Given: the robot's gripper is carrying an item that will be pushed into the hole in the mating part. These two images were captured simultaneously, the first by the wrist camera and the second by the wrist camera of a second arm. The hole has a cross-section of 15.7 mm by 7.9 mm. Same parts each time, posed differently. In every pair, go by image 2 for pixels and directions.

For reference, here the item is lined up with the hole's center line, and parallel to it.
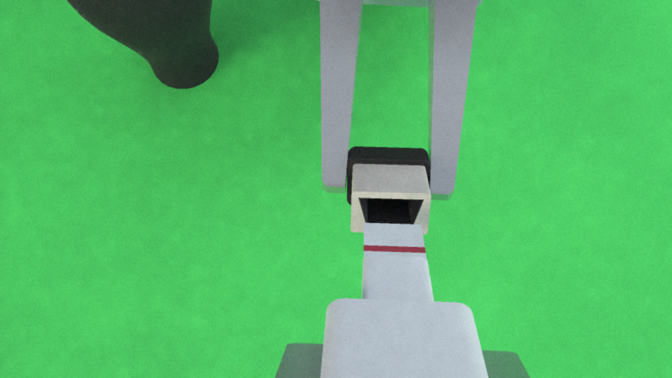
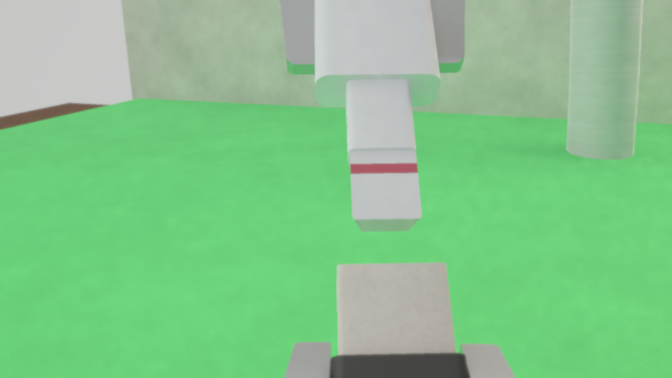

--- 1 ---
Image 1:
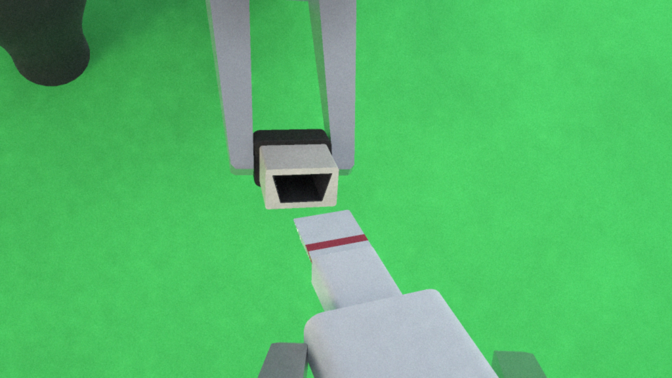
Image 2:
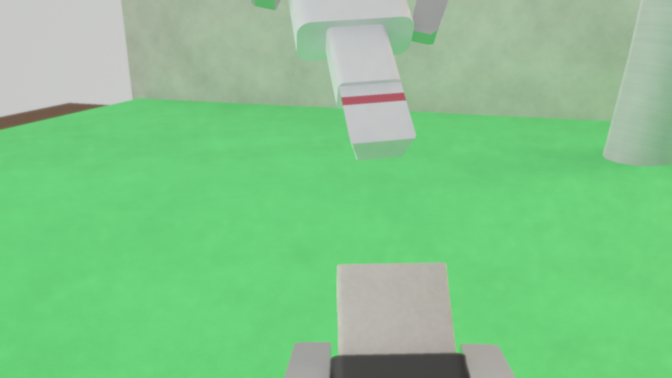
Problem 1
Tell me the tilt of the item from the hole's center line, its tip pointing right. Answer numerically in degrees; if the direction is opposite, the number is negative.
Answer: 8
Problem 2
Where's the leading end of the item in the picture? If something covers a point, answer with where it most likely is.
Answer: [382, 150]
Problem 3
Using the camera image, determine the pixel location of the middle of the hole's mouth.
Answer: [389, 274]
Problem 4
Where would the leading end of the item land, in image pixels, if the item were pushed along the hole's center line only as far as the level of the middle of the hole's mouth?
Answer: [390, 268]

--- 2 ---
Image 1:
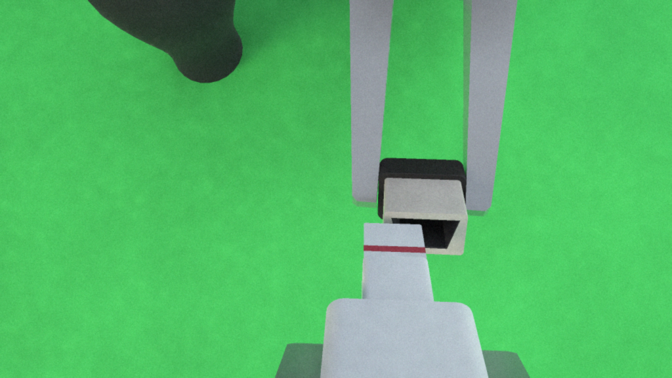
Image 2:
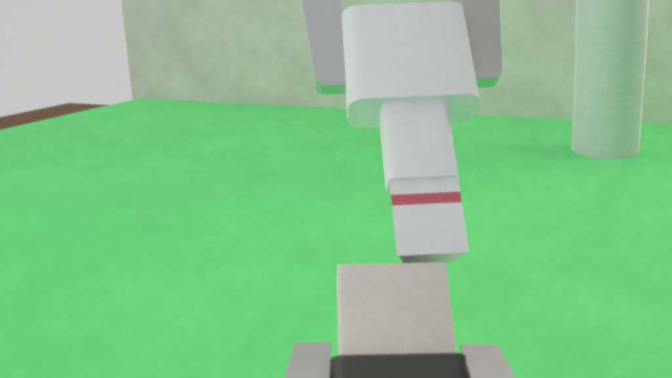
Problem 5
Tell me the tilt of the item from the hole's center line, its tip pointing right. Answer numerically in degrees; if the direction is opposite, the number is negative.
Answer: 1
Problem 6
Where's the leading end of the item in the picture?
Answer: [430, 258]
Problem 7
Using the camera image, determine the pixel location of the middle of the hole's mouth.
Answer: [389, 274]
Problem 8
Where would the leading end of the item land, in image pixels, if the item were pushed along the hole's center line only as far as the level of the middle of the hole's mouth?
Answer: [431, 271]

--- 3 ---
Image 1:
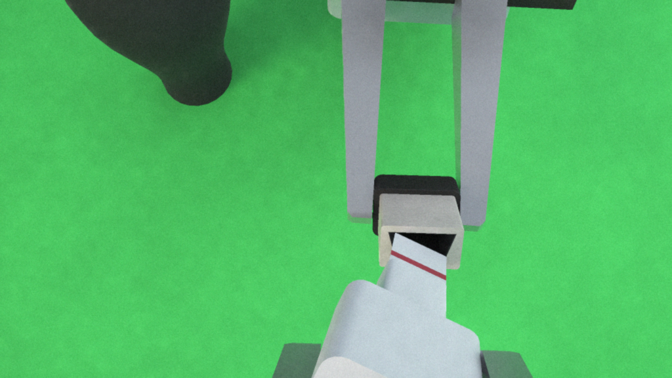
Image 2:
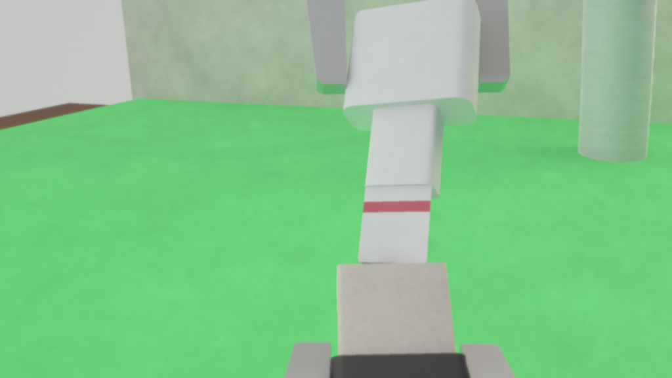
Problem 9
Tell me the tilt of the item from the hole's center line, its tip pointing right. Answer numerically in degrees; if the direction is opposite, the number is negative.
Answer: -9
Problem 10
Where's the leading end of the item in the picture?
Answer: [395, 266]
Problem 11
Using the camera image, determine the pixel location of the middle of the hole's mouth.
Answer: [389, 274]
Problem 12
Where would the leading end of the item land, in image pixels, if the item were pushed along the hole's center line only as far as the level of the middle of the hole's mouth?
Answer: [396, 275]

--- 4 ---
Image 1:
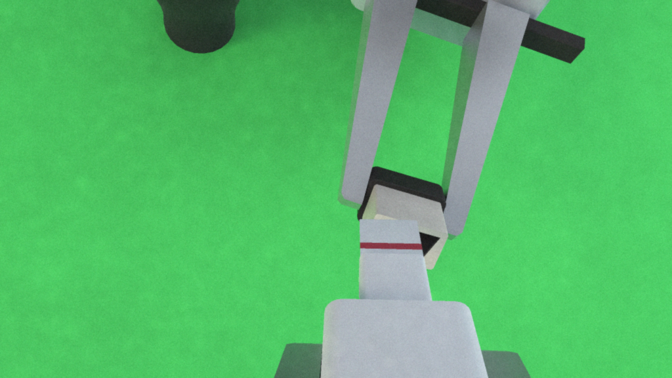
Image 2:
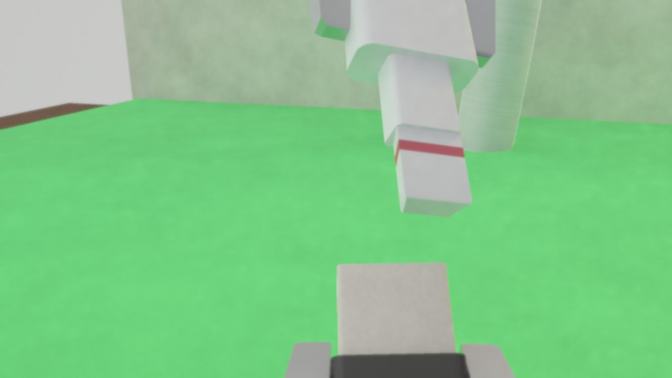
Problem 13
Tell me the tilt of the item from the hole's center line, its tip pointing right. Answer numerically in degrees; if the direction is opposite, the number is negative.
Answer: 2
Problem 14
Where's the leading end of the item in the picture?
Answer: [432, 208]
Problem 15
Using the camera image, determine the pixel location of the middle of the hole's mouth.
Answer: [389, 274]
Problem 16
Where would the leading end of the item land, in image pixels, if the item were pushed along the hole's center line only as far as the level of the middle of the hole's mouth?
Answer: [437, 258]
